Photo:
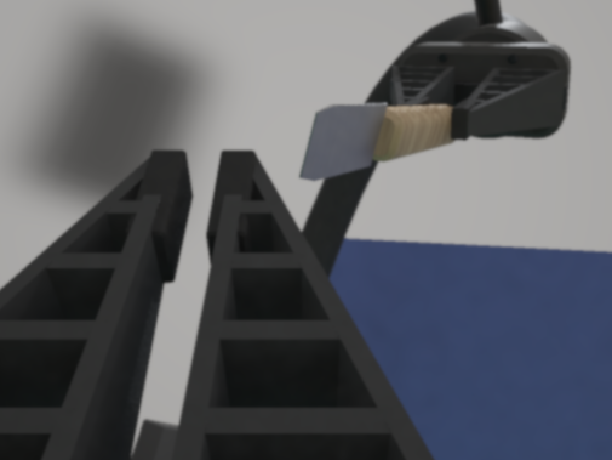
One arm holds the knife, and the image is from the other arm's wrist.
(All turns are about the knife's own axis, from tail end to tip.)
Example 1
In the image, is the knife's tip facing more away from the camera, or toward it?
toward

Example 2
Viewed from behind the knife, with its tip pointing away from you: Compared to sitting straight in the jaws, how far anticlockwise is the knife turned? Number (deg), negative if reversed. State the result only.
13.4

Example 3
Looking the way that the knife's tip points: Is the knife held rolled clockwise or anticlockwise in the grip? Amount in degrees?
anticlockwise, 13.4°
